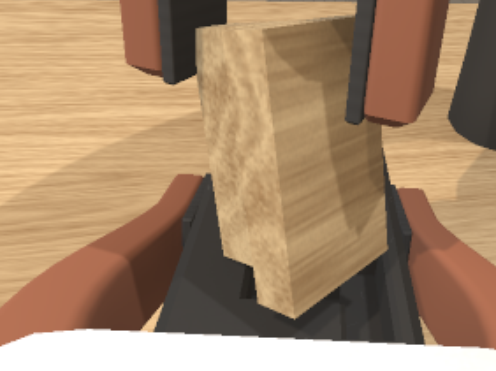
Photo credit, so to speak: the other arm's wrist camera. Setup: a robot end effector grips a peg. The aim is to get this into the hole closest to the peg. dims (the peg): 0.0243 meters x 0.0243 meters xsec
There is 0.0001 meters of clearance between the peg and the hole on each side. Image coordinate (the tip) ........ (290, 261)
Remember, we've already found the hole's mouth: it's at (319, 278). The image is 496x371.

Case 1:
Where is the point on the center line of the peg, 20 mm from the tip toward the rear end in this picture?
(277, 151)

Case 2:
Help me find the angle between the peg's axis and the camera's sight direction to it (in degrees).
62.1

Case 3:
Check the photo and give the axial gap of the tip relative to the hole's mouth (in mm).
3.5

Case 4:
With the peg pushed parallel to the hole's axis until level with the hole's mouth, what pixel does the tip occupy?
(289, 277)

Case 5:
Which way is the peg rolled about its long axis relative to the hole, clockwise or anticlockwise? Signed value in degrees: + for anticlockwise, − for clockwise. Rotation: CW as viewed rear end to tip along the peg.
-39.5

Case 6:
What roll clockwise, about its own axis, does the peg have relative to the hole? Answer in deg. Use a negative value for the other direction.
39.5

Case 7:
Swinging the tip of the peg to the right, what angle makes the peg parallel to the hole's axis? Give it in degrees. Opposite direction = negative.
-9.1

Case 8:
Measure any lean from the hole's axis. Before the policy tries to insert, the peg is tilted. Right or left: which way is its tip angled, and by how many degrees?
Right, 9.1 degrees

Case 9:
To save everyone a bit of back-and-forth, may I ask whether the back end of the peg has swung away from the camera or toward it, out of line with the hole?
Away
